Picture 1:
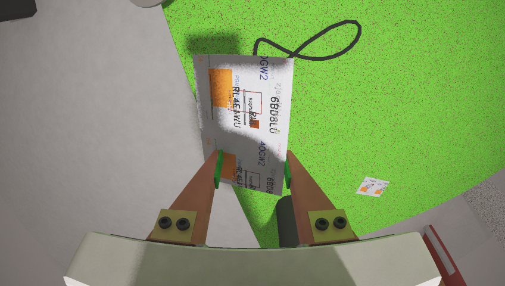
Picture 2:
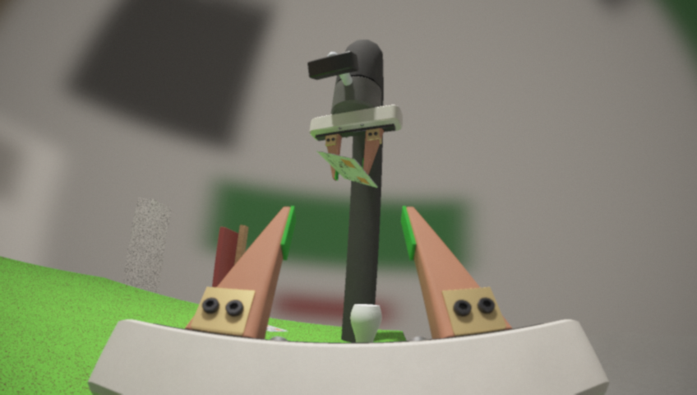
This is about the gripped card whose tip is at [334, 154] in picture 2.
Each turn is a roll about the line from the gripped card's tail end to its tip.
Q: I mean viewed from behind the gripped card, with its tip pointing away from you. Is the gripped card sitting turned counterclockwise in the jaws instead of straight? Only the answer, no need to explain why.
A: yes

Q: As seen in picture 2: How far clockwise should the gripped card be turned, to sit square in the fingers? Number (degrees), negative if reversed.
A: -19

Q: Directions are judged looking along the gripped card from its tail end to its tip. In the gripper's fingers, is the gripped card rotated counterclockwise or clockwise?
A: counterclockwise

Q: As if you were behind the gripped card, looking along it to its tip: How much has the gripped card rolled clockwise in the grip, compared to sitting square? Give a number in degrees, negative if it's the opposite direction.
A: -19
